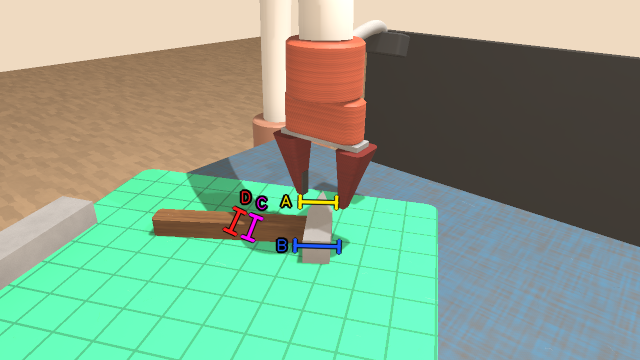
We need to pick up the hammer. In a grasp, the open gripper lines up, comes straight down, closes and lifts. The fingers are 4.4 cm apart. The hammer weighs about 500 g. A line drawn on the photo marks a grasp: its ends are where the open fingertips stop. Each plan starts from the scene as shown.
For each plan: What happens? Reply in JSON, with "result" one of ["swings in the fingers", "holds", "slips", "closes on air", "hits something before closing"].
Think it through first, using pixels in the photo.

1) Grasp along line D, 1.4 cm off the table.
Open fingertips: (230, 231) and (239, 210)
Way in: clear.
The fingers overlap it by 0.6 cm from their tips.
Width at the pads: 2.3 cm
Once gripped, the pads press on it head-on.
Weight: about 500 g
Center of mass: (310, 229), 8.3 cm horizontally from the middle of where it's gripped
That's more twist than the pads can resist.
Answer: {"result": "swings in the fingers"}

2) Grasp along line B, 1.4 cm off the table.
Open fingertips: (295, 245) and (339, 246)
Way in: clear.
The fingers overlap it by 1.3 cm from their tips.
Width at the pads: 2.6 cm
Once gripped, the pads press on it head-on.
Weight: about 500 g
Center of mass: (310, 229), 3.3 cm horizontally from the middle of where it's gripped
The pads can hold that.
Answer: {"result": "holds"}
